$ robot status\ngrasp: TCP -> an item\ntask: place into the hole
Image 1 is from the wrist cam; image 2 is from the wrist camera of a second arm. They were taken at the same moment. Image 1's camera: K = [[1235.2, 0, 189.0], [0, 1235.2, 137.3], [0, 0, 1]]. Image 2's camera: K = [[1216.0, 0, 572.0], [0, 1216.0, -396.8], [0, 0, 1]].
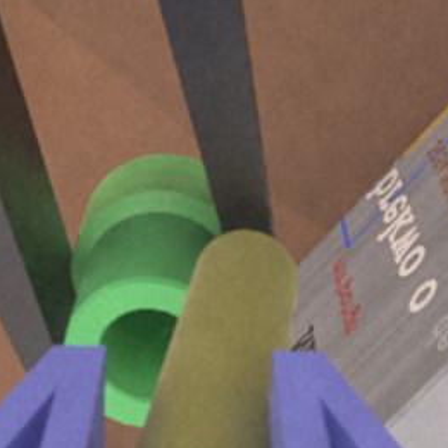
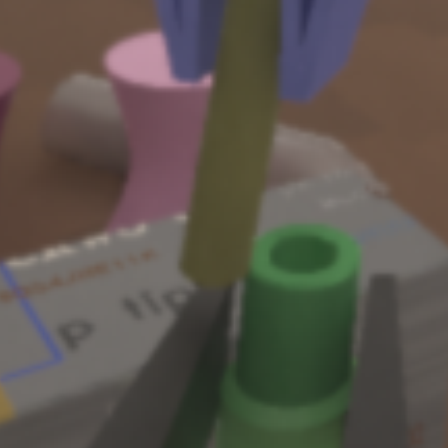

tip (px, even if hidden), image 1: (247, 274)
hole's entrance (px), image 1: (148, 355)
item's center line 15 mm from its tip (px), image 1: (227, 361)
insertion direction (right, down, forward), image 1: [0.04, -0.31, 0.95]
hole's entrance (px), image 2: (303, 252)
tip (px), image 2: (213, 271)
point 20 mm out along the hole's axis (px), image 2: (318, 92)
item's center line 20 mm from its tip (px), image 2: (243, 108)
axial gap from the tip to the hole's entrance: 0.5 mm
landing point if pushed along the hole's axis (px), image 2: (213, 275)
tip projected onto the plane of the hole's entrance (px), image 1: (247, 271)

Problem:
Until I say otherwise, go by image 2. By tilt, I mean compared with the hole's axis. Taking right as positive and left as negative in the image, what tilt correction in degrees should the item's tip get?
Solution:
5°

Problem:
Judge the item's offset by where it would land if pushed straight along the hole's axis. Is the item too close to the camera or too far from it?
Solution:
Too close

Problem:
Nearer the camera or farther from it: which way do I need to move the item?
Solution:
Farther from it.

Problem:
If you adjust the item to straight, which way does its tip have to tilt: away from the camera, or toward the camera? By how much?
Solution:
Toward the camera, 3 degrees

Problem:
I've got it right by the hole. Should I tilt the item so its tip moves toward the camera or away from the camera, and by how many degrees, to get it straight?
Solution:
Tip toward the camera, 3°

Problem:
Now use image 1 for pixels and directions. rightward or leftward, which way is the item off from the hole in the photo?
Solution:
rightward

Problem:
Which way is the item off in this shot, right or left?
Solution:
It's off to the right.
